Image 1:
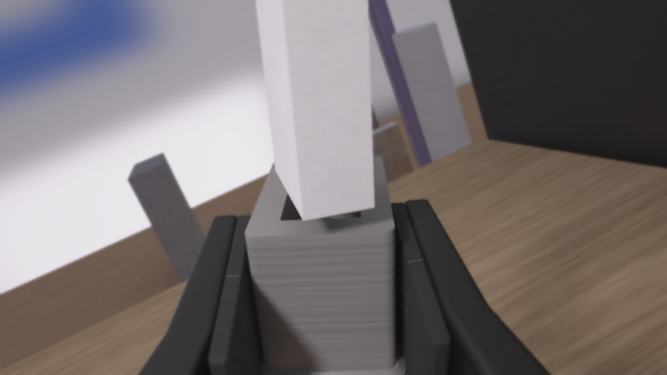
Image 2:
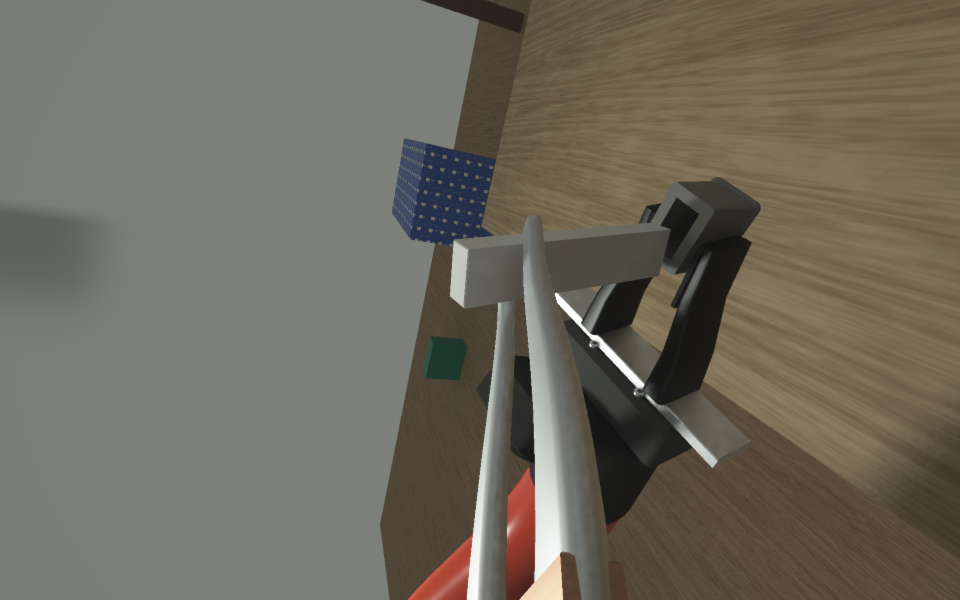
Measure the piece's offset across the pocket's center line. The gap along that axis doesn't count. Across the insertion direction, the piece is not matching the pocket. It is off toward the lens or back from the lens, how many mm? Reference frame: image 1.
Toward the lens, 8.9 mm.
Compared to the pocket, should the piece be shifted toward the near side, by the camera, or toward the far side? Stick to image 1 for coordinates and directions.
Toward the far side, 8.9 mm.
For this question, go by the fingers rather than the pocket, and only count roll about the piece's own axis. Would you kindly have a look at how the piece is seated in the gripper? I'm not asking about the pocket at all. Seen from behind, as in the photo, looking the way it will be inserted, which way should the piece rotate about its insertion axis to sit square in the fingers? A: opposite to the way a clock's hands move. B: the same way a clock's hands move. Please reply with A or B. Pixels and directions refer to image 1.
B
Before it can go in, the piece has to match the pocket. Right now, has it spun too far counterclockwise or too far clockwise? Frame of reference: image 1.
counterclockwise
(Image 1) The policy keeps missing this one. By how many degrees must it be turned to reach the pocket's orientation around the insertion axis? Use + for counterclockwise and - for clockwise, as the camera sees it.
-19°
